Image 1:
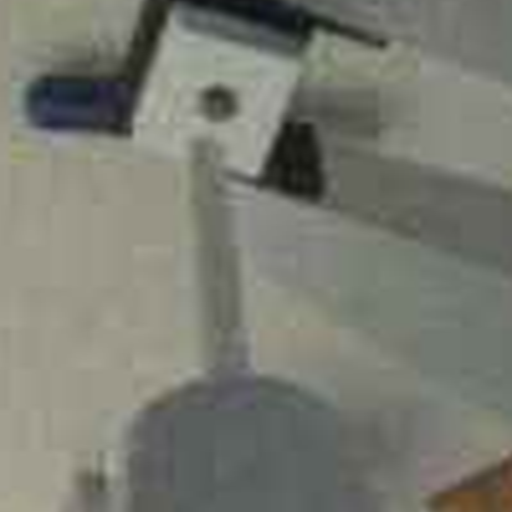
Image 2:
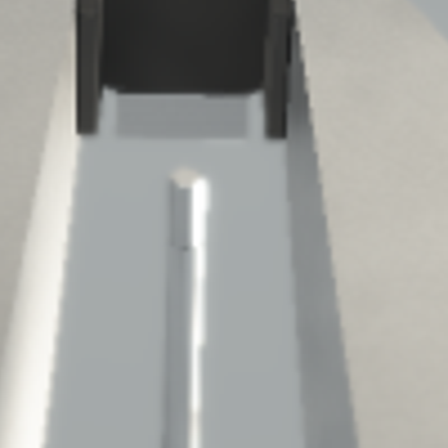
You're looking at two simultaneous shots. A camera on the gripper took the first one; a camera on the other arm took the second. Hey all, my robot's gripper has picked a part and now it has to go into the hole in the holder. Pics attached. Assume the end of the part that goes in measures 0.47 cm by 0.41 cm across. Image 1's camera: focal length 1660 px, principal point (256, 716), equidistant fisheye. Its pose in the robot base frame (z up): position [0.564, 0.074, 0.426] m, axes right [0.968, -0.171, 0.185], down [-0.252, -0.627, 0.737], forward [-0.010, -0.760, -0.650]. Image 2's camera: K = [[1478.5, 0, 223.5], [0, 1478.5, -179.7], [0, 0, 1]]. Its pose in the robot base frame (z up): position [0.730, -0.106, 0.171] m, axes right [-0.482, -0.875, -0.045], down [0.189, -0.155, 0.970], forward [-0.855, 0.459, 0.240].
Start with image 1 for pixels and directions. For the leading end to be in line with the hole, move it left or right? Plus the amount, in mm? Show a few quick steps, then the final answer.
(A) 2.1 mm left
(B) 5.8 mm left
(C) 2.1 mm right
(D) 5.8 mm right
Leading end at (204, 150), hole at (218, 103)
Gap along the axis ≈ 11.9 mm
Pushed straight in, it lands at (200, 104)
Its miss has a component of 18.4 px left
Scale that way ≈ 8.64 px/mm
Offset = 18.4 / 8.64 = 2.1 mm
Answer: C
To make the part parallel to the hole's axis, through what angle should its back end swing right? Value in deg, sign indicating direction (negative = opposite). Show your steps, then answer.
Leading end at (204, 150)
50 mm back along its center line: (228, 417)
If it were straight, that would be at (228, 417)
The difference has a component of 0.0 px left
At about 11.64 px/mm, that's 0.0 / 11.64 = 0.0 mm
Its back end leans asin(0.0 / 50) = 0° that way
Answer: 0
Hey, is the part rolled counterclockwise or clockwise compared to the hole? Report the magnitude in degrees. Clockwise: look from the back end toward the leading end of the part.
Hard to tell from this view: somewhere between 16 degrees clockwise and 15 degrees counterclockwise. A closer look or another angle would help.
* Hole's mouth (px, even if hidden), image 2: (182, 107)
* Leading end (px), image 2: (186, 176)
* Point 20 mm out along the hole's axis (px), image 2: (178, 236)
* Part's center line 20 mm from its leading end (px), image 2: (182, 299)
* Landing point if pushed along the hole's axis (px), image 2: (188, 99)
